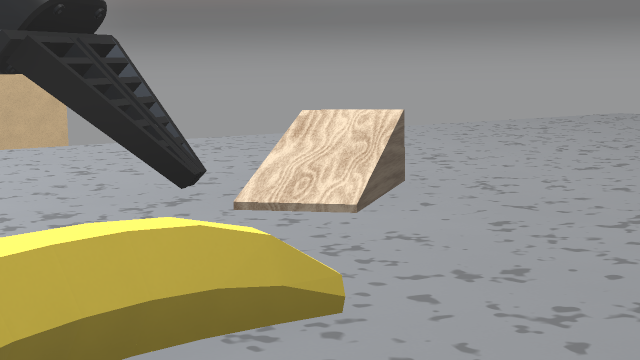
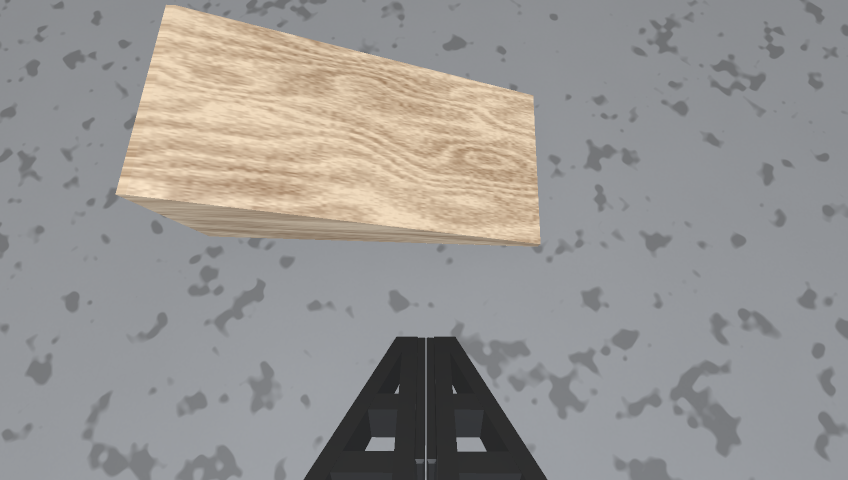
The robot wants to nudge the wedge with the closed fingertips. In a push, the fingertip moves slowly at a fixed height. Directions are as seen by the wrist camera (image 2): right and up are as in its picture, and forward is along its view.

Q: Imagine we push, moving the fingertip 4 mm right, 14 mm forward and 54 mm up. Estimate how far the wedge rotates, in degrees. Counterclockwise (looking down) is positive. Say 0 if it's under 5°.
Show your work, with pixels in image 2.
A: The push goes from (425, 348) to (438, 139).
In image 2, it goes mostly up.
The center of mass is at (325, 146). Projected to the push's height, it's at (329, 153).
The push's line passes right of the center of mass.
Pushing up, right of the center of mass, turns it counterclockwise.
Answer: 32

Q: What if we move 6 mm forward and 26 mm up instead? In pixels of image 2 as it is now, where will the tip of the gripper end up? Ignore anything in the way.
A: (425, 240)

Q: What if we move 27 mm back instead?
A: (426, 397)
